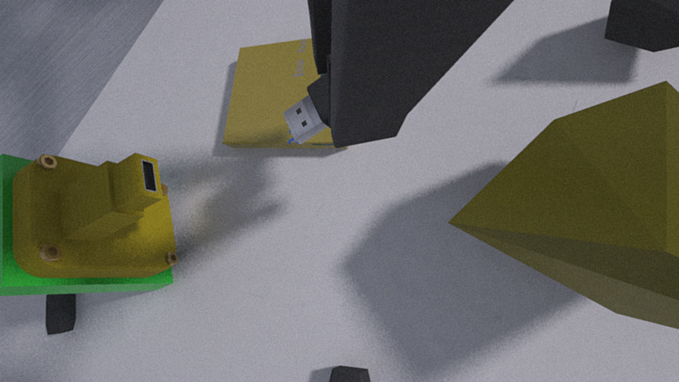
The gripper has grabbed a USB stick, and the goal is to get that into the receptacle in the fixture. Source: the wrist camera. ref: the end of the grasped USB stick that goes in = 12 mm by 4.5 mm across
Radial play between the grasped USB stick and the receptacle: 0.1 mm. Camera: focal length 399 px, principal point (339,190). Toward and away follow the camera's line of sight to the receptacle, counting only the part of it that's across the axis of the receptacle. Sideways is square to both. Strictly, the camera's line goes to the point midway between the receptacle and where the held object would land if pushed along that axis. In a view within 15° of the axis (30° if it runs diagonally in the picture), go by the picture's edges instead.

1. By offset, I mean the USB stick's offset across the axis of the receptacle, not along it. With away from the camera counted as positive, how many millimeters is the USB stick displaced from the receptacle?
3 mm
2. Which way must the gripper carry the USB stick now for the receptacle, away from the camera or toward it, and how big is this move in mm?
Toward the camera, 3 mm.
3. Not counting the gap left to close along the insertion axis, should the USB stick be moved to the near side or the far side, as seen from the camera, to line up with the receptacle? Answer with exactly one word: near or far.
near
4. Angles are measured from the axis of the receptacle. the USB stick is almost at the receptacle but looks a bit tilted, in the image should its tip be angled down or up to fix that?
its tip should be angled up.
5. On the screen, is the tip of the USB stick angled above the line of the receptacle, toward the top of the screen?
No
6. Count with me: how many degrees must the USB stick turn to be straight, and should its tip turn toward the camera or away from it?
4 degrees, away from the camera.
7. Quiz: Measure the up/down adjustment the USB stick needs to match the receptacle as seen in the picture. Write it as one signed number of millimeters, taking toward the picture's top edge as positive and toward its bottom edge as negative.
+9 mm
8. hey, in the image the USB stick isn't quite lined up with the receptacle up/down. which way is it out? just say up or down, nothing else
down
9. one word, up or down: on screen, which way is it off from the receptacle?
down
